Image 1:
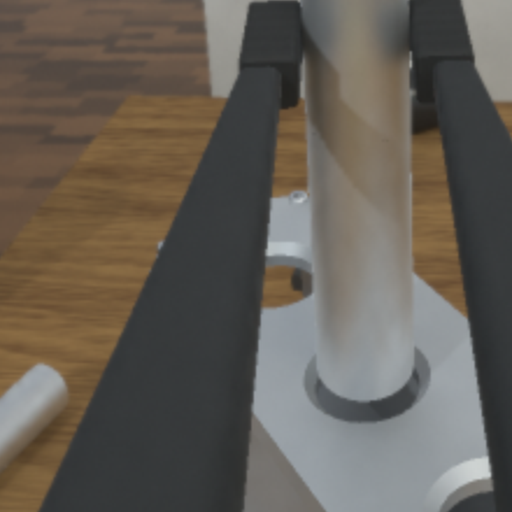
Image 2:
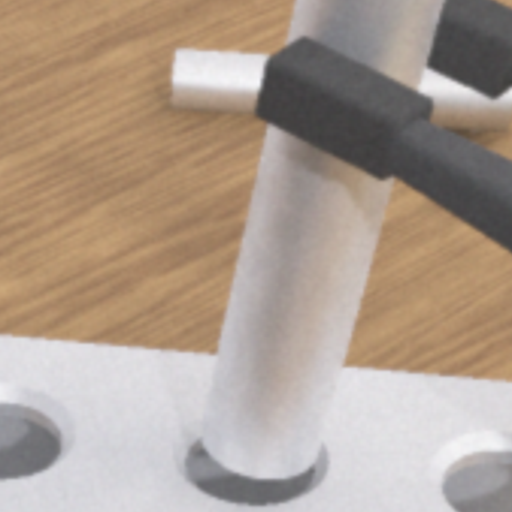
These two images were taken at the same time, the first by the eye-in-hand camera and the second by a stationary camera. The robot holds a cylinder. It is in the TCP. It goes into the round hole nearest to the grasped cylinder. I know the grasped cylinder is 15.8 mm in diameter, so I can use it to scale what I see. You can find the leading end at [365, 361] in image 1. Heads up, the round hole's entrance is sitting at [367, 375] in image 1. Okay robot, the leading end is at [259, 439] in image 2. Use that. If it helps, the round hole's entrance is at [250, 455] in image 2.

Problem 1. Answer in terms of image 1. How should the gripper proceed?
Tilt the cylinder's top 6° farther from the camera, pivoting on its leading end. Move the cylinder 1.2 mm farther from the camera. Then guide it straight in.
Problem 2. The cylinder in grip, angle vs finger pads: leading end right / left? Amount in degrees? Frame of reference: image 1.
0°
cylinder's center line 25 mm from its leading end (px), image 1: [361, 229]
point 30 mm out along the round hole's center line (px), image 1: [356, 206]
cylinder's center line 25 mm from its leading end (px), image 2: [297, 288]
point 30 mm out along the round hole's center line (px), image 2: [270, 268]
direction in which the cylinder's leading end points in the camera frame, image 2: [-0.09, 0.71, 0.70]
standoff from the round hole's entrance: 3.4 mm
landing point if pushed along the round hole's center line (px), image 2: [257, 459]
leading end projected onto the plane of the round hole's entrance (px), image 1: [366, 380]
